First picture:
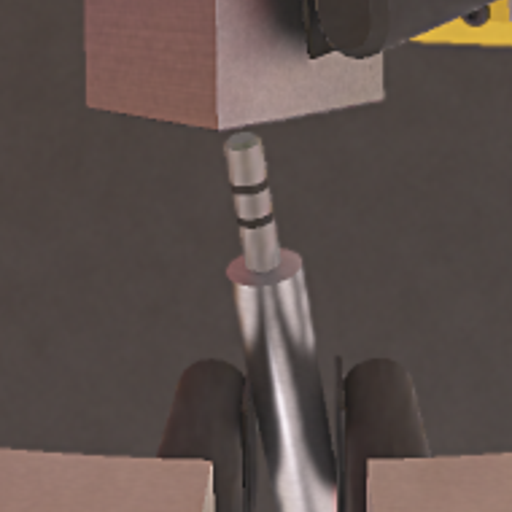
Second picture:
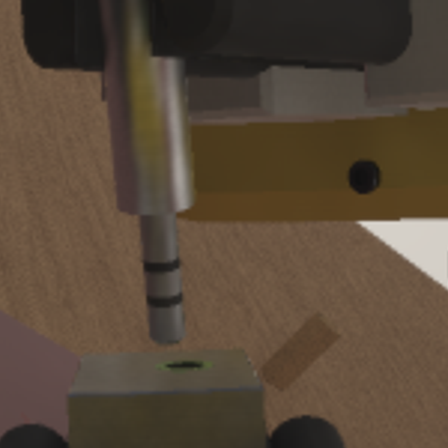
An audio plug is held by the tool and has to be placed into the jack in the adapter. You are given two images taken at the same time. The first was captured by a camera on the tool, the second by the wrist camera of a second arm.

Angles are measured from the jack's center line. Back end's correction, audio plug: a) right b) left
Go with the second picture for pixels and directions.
a

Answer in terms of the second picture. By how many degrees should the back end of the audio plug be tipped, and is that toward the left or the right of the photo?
3°, toward the right.

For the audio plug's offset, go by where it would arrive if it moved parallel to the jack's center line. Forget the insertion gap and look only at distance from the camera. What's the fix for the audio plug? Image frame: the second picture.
Move it away from the camera.

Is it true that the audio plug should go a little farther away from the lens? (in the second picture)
Yes

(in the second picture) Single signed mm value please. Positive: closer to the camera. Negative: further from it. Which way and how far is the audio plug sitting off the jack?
1.5

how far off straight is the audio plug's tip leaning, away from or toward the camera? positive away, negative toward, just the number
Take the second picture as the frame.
+15°

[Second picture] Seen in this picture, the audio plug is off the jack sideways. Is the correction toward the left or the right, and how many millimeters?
Toward the right, 1.5 mm
